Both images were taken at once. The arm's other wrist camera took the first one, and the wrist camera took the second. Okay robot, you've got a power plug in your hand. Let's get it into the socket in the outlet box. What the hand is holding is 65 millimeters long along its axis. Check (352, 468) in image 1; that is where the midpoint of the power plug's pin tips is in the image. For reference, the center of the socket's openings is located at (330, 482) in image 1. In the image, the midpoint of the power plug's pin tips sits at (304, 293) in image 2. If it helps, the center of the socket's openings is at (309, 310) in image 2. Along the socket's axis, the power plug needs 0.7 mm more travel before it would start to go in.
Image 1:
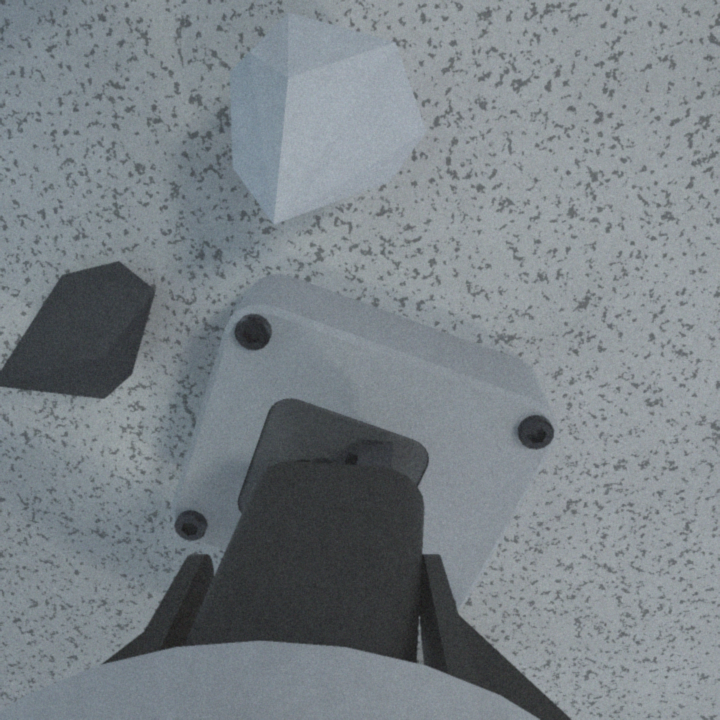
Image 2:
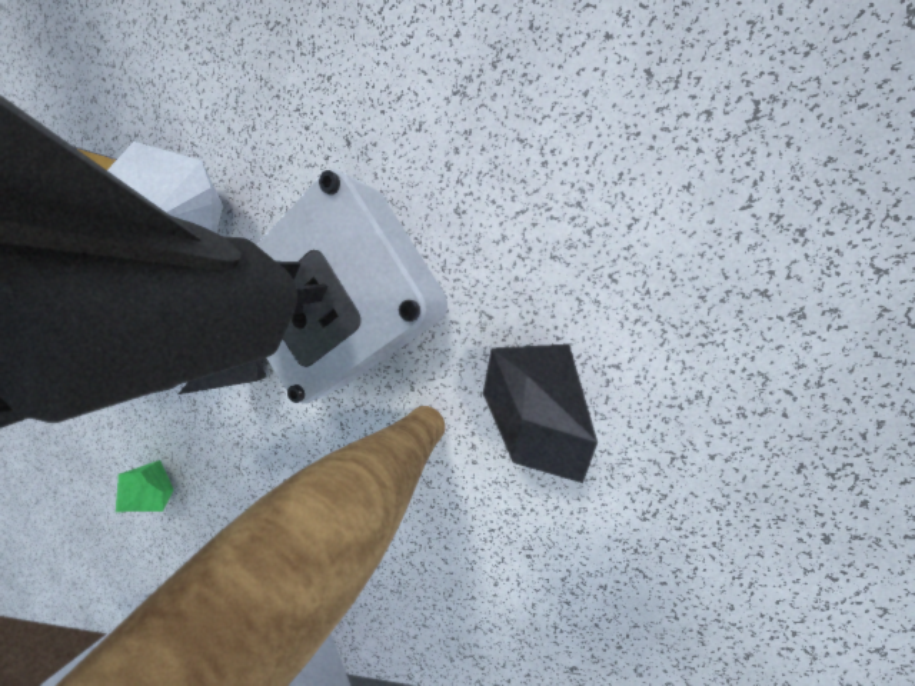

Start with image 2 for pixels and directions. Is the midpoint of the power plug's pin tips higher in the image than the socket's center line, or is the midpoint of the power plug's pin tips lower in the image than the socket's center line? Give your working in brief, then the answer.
Leading end at (304, 293), socket at (309, 310)
Gap along the axis ≈ 0.7 mm
Pushed straight in, it lands at (306, 293)
Its miss has a component of 17.6 px up in the image
Scale that way ≈ 2.9 px/mm
Offset = 17.6 / 2.9 = 6.1 mm
So: higher
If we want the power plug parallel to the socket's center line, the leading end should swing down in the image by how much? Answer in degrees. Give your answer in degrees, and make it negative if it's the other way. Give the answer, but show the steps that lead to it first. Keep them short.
Leading end at (304, 293)
50 mm back along its center line: (114, 316)
If it were straight, that would be at (112, 299)
The difference has a component of 16.7 px down in the image
At about 5.17 px/mm, that's 16.7 / 5.17 = 3.2 mm
Its rear end leans asin(3.2 / 50) = 4° that way, so its leading end points up in the image
So: 4
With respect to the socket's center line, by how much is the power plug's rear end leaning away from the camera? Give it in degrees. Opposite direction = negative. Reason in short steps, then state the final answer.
If it were straight, the power plug would be seen about 43° from end-on
It's seen about 45° from end-on
Its rear end leans 45 - 43 = 2° farther from the camera, so its leading end points closer to the camera
So: 2
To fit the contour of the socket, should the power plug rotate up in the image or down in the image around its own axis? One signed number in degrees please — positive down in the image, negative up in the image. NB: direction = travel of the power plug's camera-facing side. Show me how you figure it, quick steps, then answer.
Across its leading end, its midline runs from (296, 312) to (313, 273)
Matched to the socket, that would run from (291, 306) to (319, 280)
So it's rolled about 20° up in the image
So: 20
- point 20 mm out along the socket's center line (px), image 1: (320, 544)
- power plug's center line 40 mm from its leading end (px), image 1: (318, 615)
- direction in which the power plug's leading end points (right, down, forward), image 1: [0.12, -0.42, 0.90]
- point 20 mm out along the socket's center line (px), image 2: (258, 316)
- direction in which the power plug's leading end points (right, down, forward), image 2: [0.32, -0.23, 0.92]
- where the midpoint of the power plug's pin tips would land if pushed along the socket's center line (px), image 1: (352, 466)
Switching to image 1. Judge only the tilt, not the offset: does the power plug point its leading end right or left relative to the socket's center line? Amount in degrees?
right, 3°
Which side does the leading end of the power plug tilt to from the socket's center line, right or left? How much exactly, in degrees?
right, 3°
